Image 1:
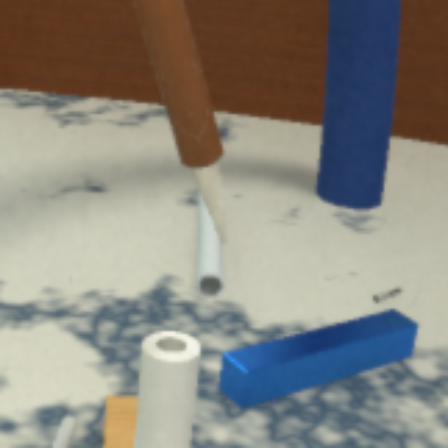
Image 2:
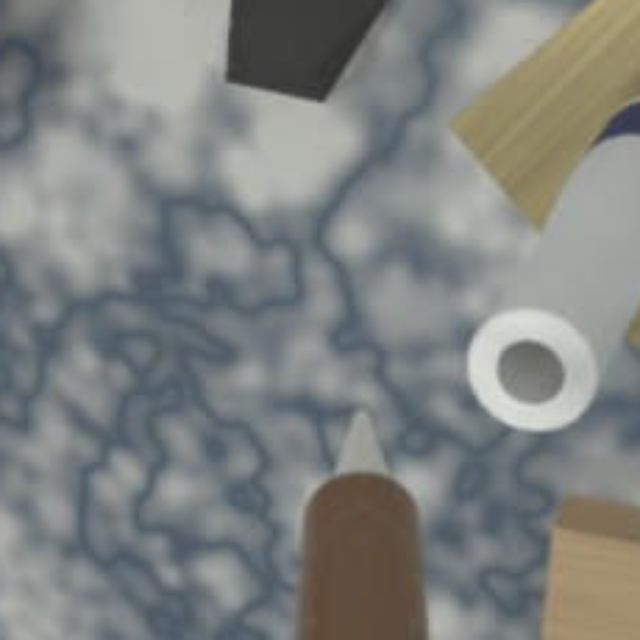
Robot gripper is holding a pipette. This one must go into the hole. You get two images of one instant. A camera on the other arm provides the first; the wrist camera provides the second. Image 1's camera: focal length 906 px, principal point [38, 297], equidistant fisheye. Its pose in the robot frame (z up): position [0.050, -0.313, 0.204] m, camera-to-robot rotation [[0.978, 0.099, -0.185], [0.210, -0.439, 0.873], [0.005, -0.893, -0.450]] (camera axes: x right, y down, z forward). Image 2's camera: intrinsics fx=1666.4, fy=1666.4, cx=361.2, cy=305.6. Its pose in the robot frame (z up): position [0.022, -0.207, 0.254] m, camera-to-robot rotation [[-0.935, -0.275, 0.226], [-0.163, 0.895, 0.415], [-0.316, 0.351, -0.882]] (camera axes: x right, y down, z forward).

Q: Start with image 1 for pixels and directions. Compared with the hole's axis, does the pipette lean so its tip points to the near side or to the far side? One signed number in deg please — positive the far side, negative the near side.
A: 5
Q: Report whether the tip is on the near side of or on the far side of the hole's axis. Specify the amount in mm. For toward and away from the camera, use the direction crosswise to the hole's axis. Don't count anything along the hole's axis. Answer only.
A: 5 mm to the near side
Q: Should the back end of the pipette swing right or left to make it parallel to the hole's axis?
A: Right
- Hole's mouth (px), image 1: [171, 344]
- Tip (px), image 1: [225, 243]
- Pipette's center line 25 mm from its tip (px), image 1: [196, 133]
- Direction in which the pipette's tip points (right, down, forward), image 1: [0.31, 0.84, 0.44]
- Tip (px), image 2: [361, 416]
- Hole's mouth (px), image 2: [530, 372]
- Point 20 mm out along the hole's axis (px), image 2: [480, 457]
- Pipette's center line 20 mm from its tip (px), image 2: [361, 524]
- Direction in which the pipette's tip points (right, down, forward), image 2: [0.00, -0.35, 0.94]
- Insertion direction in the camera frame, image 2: [0.32, -0.35, 0.88]
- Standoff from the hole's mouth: 28 mm
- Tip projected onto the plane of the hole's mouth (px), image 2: [448, 304]
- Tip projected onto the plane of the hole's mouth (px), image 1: [212, 359]
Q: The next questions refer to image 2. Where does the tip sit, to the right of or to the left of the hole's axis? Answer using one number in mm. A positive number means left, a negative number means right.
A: 9
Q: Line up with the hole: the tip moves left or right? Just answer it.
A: Right
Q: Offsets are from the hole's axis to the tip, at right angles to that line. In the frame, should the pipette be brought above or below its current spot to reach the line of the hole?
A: Below
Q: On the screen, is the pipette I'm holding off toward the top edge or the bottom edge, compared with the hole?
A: top
